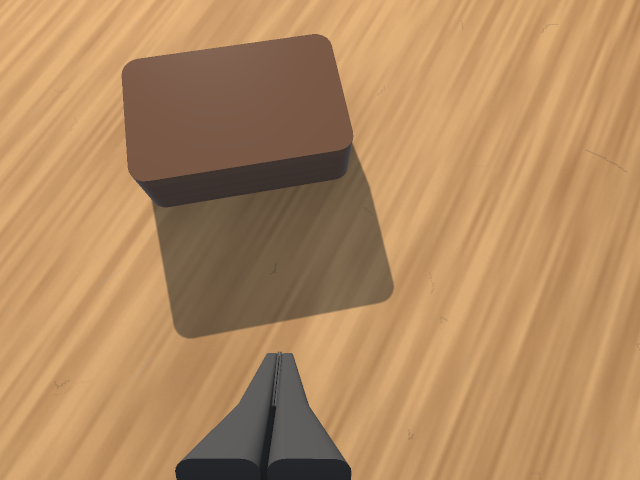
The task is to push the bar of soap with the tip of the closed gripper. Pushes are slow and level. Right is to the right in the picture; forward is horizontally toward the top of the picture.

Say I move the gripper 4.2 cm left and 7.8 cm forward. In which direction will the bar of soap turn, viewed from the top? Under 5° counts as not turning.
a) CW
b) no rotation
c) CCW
a

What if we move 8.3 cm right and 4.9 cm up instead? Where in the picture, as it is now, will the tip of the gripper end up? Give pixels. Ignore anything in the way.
(636, 360)
